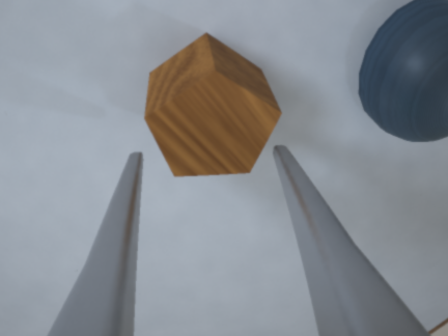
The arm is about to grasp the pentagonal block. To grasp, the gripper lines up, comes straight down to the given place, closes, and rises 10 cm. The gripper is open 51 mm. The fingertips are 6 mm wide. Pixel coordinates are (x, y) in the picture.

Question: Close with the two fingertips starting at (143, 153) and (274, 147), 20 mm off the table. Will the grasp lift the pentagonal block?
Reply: Yes.
